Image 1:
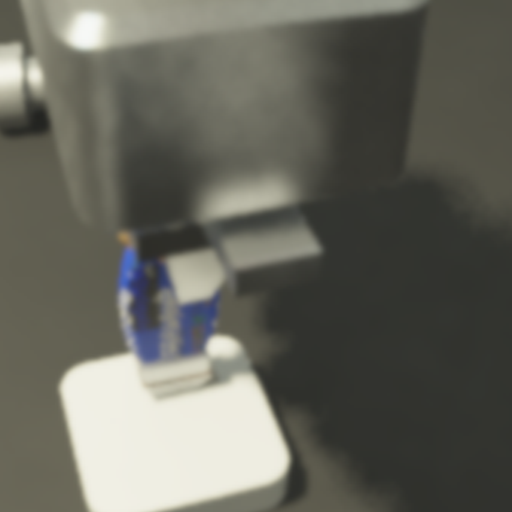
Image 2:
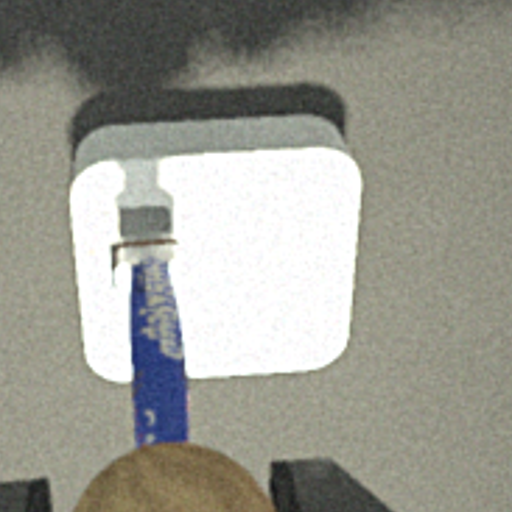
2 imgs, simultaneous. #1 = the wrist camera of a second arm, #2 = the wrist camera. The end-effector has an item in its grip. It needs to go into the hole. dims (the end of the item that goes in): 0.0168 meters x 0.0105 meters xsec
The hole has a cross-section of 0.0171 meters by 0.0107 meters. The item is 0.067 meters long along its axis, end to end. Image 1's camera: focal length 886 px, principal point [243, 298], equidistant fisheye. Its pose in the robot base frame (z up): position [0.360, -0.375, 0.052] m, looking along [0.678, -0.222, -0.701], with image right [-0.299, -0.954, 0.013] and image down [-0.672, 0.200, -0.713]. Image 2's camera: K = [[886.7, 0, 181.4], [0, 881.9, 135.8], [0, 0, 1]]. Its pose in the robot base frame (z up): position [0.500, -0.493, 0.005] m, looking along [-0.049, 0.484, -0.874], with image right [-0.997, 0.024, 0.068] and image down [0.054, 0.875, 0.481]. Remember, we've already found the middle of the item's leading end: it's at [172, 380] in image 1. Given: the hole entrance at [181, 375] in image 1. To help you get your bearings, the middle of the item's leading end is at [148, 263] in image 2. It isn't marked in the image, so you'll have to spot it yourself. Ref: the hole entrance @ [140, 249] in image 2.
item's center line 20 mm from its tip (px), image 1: [170, 325]
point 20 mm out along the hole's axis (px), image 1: [178, 319]
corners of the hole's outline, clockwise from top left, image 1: [143, 367], [208, 353], [220, 383], [153, 399]
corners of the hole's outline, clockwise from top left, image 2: [104, 208], [170, 204], [173, 287], [111, 291]
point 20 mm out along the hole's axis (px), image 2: [144, 329]
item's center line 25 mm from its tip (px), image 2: [157, 364]
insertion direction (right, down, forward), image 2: [-0.07, -0.48, 0.87]
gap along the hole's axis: 0.4 mm
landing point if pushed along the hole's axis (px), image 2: [148, 261]
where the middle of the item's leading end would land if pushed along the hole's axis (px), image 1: [172, 381]
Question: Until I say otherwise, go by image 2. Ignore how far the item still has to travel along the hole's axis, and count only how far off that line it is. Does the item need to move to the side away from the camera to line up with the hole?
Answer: No
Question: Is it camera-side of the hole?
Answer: No.
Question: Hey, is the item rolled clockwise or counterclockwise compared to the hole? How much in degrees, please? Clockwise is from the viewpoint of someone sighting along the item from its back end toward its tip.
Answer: 0°
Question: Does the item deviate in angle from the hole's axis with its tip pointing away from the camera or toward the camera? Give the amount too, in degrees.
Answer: away, 1°
